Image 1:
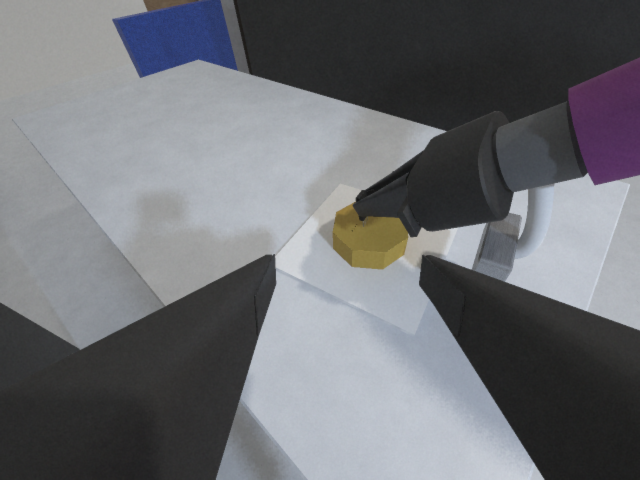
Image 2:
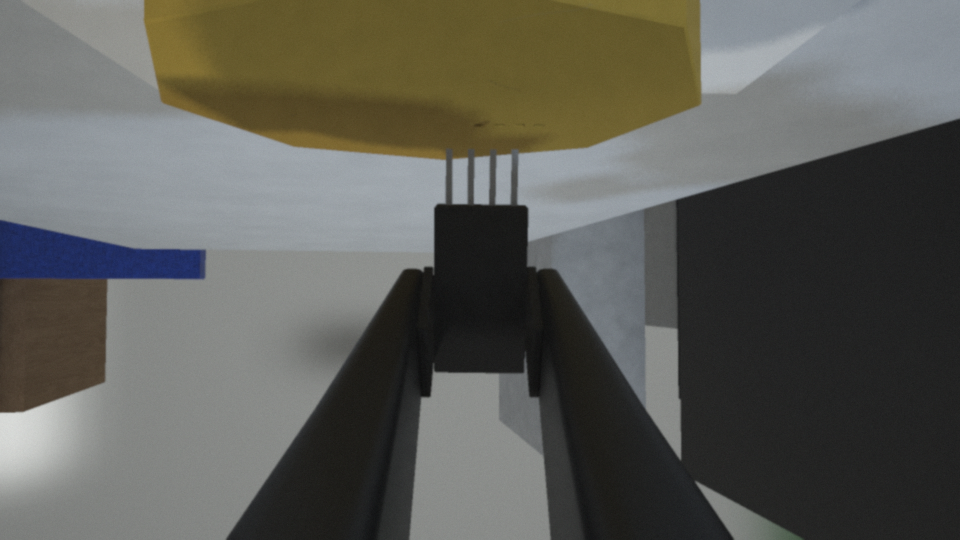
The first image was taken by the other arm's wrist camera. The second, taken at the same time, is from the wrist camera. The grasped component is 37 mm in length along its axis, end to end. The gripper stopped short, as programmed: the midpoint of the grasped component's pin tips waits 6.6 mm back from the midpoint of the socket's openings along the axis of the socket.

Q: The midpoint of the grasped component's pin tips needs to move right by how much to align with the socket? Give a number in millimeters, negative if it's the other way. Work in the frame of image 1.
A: -11.5
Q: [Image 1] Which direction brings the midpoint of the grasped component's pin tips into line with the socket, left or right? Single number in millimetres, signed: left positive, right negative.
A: 11.5
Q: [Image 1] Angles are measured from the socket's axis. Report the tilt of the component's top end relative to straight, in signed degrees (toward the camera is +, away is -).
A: -6°
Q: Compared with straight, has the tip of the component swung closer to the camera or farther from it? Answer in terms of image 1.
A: closer
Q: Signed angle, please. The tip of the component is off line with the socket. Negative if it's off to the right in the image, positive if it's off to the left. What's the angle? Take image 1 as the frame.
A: -11°
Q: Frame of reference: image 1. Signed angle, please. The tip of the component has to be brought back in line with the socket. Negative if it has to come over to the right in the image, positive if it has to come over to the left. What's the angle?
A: 11°
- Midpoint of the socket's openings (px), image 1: [354, 227]
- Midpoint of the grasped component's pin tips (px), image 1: [365, 223]
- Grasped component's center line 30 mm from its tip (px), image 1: [361, 199]
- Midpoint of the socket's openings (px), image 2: [509, 125]
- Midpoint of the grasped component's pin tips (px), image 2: [482, 149]
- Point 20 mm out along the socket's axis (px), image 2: [509, 238]
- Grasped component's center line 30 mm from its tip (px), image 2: [479, 331]
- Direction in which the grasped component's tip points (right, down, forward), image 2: [0.01, -0.98, -0.18]
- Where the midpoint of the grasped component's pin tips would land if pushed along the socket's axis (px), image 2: [482, 108]
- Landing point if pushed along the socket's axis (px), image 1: [365, 227]
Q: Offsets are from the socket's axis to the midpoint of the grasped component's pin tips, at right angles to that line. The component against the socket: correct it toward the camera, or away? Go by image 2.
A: away
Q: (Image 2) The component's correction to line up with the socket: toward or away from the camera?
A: Away
